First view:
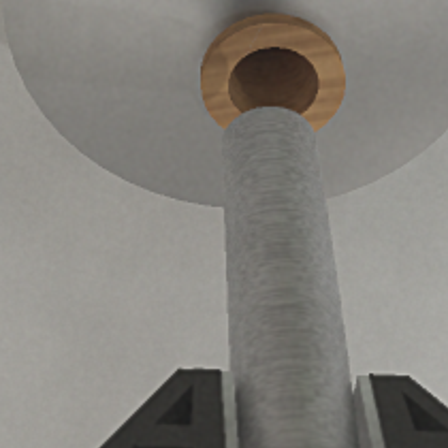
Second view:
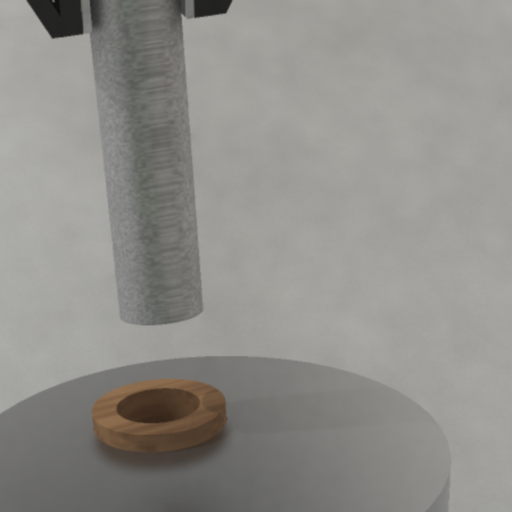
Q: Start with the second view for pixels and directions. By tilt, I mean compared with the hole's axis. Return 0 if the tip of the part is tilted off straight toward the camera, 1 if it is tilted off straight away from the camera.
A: 0
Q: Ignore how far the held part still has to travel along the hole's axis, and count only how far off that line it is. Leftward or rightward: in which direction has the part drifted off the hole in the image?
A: Rightward
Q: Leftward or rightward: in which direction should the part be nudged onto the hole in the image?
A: Leftward
